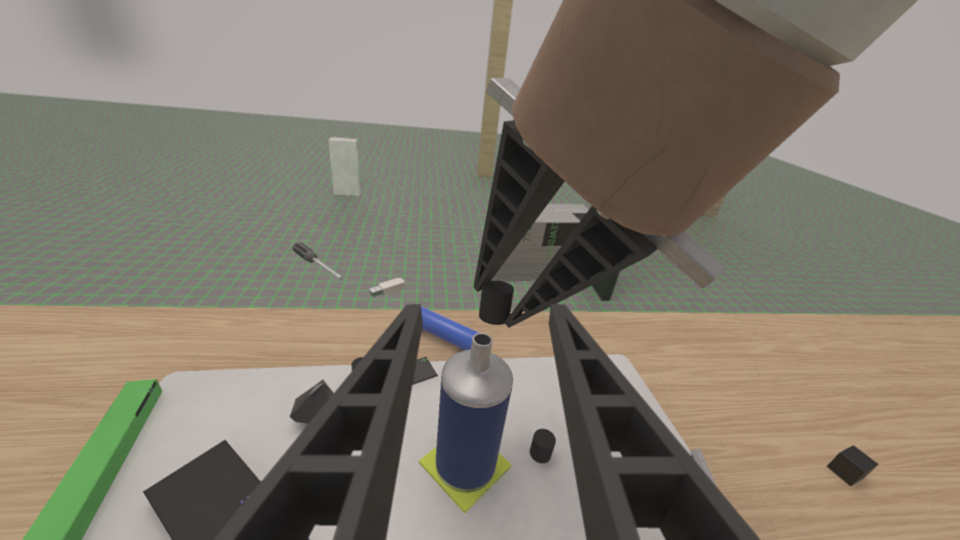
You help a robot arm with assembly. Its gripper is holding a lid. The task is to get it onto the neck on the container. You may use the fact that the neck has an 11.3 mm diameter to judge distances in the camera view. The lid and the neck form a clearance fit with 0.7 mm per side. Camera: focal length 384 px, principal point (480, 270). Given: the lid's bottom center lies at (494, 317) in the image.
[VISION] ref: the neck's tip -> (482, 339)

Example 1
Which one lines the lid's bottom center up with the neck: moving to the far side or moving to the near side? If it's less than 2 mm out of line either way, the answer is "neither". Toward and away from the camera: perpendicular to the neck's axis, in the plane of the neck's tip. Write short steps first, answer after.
Bottom at (494, 317), neck at (482, 339)
Gap along the axis ≈ 17.1 mm
Pushed straight on, it lands at (490, 342)
Its miss has a component of 1.7 px to the near side
Scale that way ≈ 1.21 px/mm
Offset = 1.7 / 1.21 = 1.4 mm
So: neither
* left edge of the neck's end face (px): (472, 337)
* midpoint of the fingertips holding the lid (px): (494, 304)
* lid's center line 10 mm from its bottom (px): (496, 300)
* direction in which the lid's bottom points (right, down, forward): [-0.10, 0.92, 0.37]
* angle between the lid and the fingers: 31°
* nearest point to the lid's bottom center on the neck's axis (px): (485, 314)
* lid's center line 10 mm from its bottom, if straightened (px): (496, 301)
